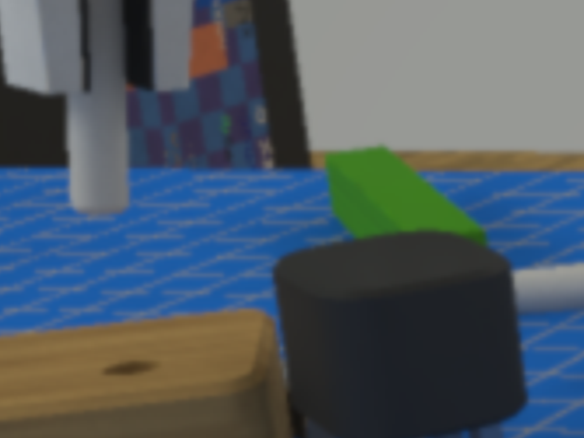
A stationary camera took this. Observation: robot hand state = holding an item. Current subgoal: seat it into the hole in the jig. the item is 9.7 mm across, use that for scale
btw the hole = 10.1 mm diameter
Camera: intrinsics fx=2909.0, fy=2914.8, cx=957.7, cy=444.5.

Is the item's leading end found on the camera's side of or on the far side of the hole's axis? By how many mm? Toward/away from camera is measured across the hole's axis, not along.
Can't tell exactly from this view: somewhere between 3.0 mm to the camera's side and 9.0 mm to the far side. I'd look again from closer, or from another side.

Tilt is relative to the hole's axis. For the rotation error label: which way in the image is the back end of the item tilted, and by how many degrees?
Right, 7°

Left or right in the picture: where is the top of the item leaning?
Right

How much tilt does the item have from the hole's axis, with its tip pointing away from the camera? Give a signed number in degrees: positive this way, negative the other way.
-3

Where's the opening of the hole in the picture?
[131, 367]

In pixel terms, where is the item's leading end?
[100, 212]

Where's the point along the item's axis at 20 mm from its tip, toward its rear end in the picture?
[96, 96]

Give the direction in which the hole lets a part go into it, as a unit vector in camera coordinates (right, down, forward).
[0.07, 0.96, 0.28]

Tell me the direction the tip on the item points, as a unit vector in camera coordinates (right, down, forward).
[-0.03, 0.98, 0.21]

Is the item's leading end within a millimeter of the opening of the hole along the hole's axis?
No

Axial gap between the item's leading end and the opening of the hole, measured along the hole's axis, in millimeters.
27.5 mm

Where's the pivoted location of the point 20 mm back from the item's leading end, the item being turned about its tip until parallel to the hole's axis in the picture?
[82, 98]

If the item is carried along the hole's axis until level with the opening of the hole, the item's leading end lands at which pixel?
[124, 365]
